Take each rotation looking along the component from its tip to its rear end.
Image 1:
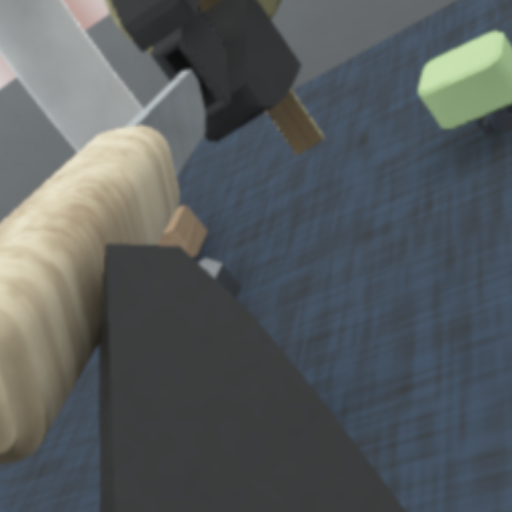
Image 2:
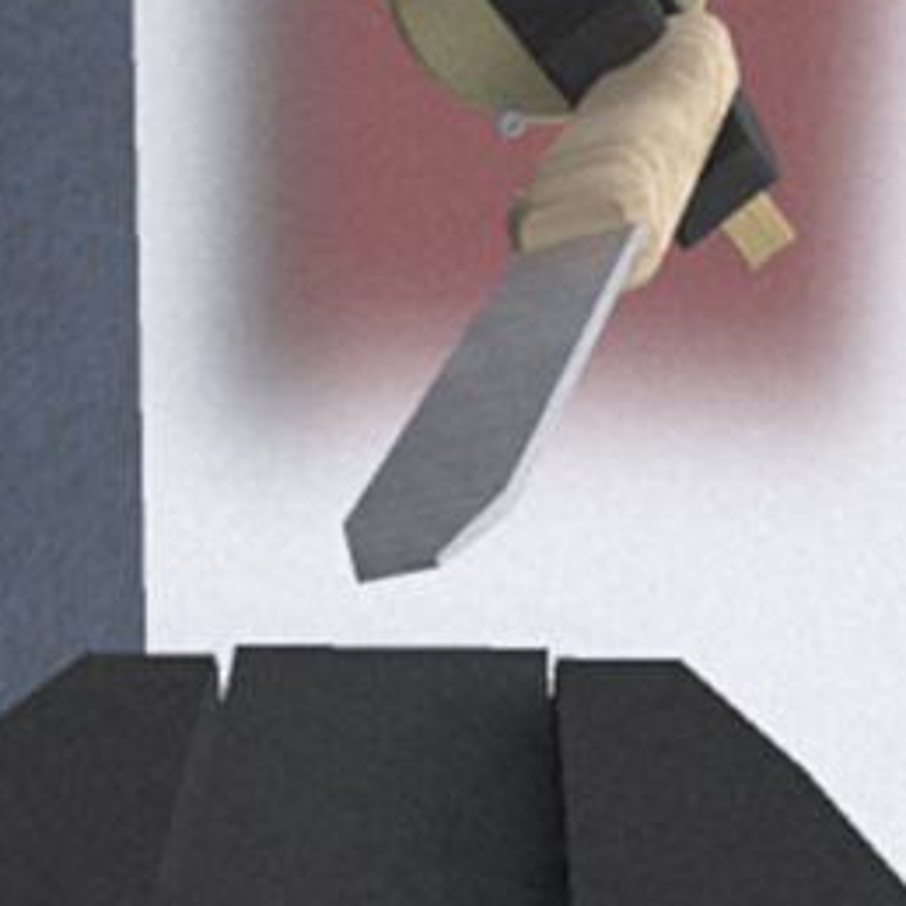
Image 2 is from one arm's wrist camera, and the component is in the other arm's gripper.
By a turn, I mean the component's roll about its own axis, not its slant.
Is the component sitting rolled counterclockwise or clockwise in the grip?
Clockwise
